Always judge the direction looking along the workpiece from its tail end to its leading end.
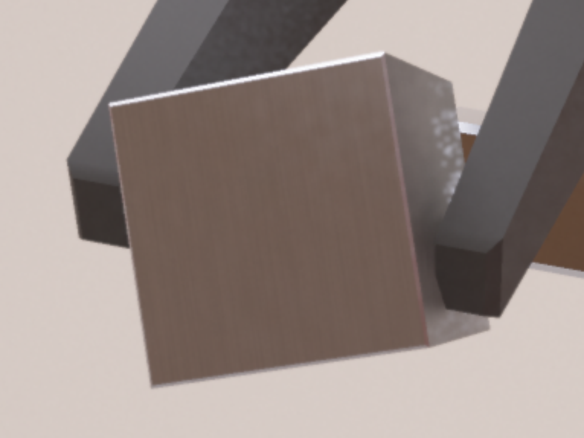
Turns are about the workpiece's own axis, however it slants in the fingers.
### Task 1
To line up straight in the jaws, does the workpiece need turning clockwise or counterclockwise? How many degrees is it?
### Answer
Counterclockwise, 19 deg
